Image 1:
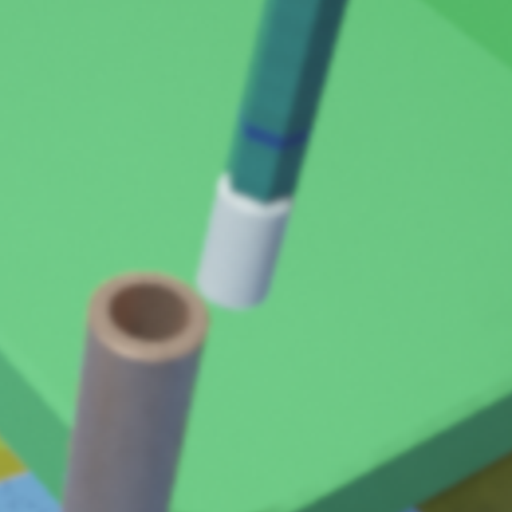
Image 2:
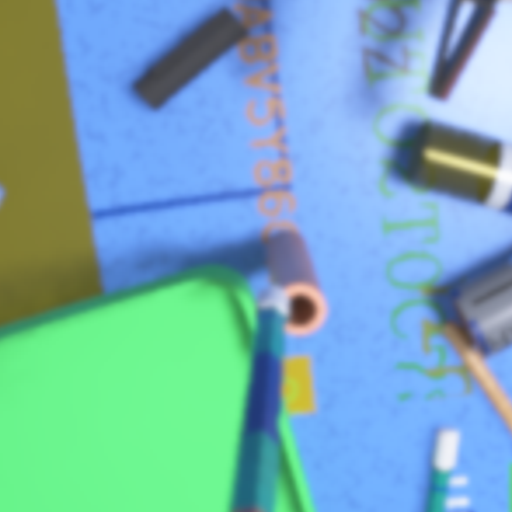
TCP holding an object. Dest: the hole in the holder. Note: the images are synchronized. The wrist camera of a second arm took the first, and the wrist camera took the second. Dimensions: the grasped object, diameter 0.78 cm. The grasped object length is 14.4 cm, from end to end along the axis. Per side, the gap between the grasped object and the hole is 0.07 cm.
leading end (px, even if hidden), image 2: (272,299)
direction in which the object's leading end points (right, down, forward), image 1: [-0.09, 0.67, 0.74]
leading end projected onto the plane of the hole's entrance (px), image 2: (271,294)
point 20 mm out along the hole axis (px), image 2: (305,333)
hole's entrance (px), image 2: (300,310)
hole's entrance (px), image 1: (149,312)
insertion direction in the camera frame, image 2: [-0.04, -0.45, 0.89]
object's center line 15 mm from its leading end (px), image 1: (261,177)
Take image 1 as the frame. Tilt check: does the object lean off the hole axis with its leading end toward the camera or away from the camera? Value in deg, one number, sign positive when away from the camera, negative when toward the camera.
-4.5
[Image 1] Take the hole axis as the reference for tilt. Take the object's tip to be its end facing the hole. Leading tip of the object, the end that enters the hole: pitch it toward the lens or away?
Away
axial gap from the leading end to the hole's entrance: 5.2 mm
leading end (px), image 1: (231,291)
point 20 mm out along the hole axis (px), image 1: (173,170)
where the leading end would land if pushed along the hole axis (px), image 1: (224,326)
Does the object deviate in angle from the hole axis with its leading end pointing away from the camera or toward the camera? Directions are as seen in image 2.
toward
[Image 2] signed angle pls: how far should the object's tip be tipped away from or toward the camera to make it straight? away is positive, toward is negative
+2.5°
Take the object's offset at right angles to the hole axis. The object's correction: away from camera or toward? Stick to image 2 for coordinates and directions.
Away from the camera.
